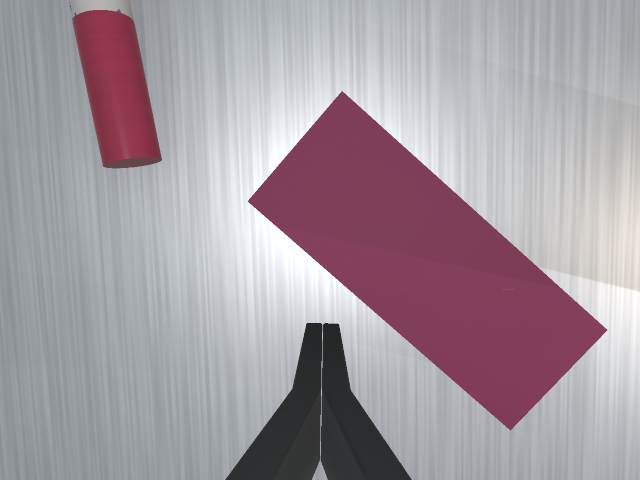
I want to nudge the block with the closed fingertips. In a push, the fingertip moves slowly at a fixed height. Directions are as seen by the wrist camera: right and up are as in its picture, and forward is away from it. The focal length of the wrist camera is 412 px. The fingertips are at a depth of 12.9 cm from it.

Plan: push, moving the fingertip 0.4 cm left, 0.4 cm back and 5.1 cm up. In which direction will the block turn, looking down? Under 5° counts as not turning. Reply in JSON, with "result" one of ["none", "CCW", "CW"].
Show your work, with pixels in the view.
The push goes from [322, 356] to [307, 191].
In the view, it goes mostly up.
The center of mass is at [412, 256]. Projected to the push's height, it's at [403, 251].
The push's line passes left of the center of mass.
Pushing up, left of the center of mass, turns it clockwise.
Answer: {"result": "CW"}

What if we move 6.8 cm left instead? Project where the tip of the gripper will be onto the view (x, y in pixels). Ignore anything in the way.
[106, 356]

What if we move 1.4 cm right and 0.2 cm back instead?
[366, 356]

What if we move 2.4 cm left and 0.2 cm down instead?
[245, 363]
